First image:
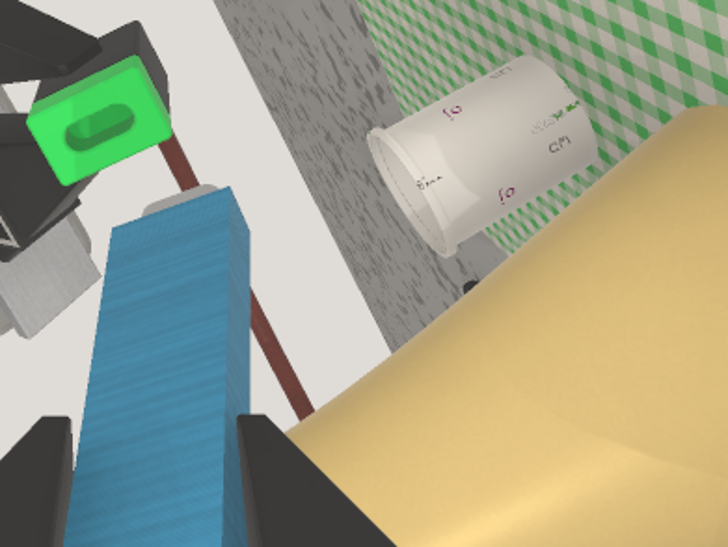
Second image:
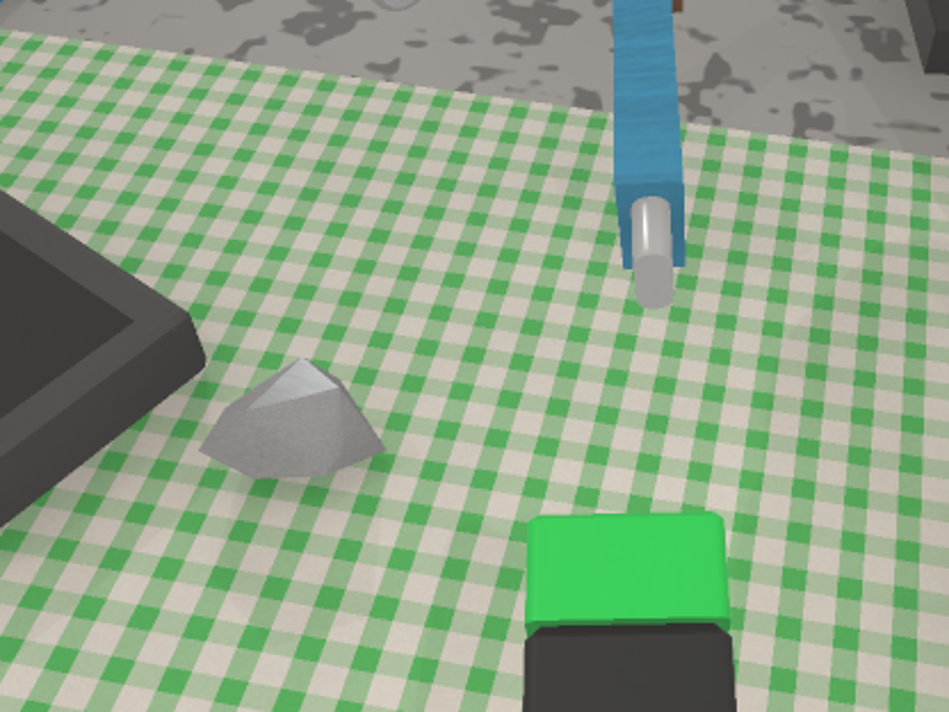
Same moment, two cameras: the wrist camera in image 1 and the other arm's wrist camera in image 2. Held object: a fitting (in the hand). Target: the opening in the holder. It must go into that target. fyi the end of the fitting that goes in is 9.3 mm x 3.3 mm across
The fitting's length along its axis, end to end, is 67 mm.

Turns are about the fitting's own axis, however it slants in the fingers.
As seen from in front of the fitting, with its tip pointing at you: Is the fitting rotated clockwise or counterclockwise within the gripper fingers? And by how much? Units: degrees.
Clockwise, 23 deg
